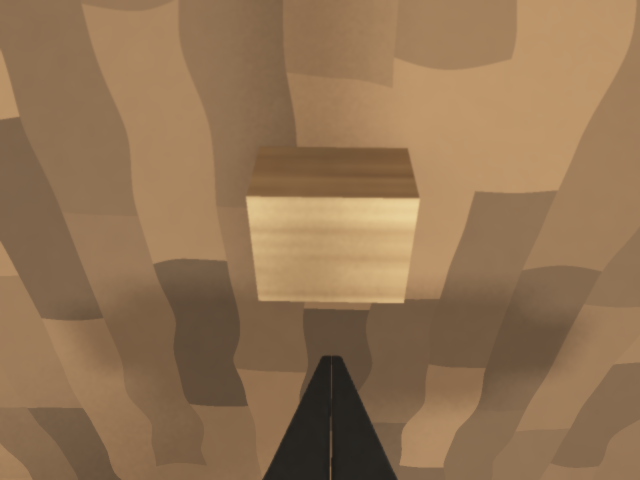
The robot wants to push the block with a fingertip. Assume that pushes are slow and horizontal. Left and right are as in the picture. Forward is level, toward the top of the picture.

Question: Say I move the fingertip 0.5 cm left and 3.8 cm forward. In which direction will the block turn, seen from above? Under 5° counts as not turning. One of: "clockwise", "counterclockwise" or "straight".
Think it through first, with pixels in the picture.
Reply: The push goes from (331, 363) to (307, 248).
In the picture, it goes mostly up.
The center of mass is at (332, 225). Projected to the push's height, it's at (331, 233).
The push's line passes left of the center of mass.
Pushing up, left of the center of mass, turns it clockwise.
Answer: clockwise

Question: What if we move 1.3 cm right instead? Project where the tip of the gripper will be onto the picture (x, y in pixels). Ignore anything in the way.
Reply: (384, 364)

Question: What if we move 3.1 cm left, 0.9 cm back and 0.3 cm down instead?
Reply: (217, 369)

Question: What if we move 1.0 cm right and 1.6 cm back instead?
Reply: (365, 400)
